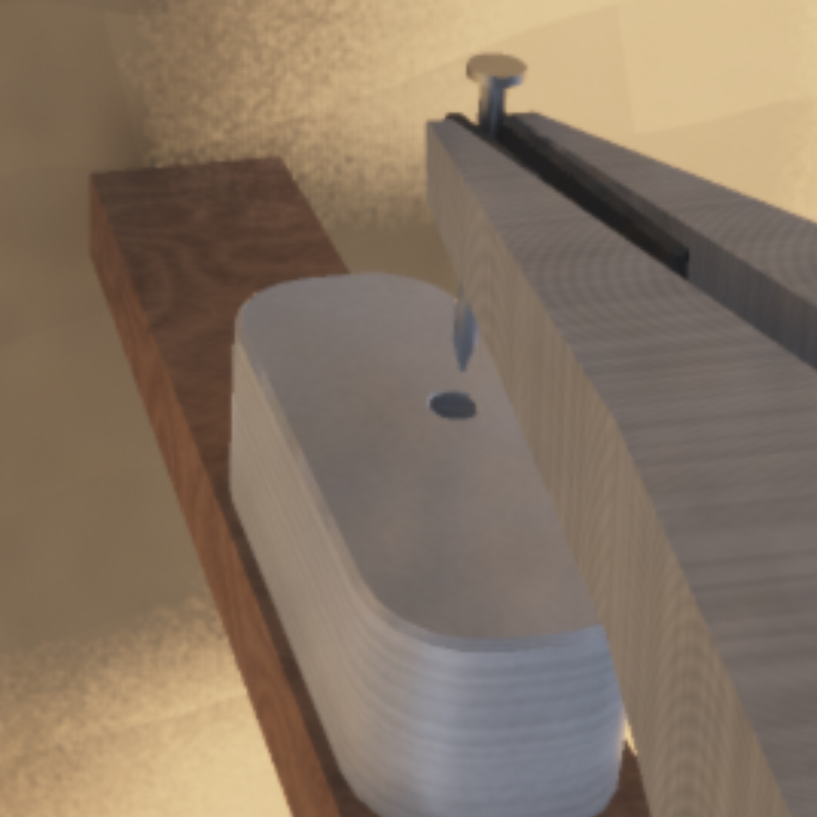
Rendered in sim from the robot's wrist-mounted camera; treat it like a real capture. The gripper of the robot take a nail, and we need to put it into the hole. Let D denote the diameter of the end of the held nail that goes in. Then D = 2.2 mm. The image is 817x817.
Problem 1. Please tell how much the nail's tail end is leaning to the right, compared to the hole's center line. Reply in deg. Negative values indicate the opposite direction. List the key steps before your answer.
Leading end at (461, 371)
30 mm back along its center line: (496, 72)
If it were straight, that would be at (489, 73)
The difference has a component of 6.0 px to the right
At about 12.4 px/mm, that's 6.0 / 12.4 = 0.5 mm
Its tail end leans asin(0.5 / 30) = 1° that way, so its leading end points to the left
Answer: 1
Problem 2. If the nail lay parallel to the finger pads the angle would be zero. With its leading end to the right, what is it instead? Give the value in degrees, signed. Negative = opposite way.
-1
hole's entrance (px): (453, 404)
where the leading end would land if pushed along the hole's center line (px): (458, 412)
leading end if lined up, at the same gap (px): (457, 364)
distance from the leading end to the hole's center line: 1.2 mm
